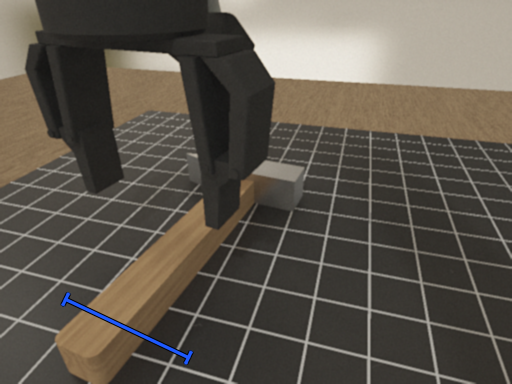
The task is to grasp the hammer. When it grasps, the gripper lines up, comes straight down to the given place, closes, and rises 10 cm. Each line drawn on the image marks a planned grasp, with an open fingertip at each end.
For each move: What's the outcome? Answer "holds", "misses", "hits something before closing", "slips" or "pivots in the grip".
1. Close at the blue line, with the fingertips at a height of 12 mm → pivots in the grip
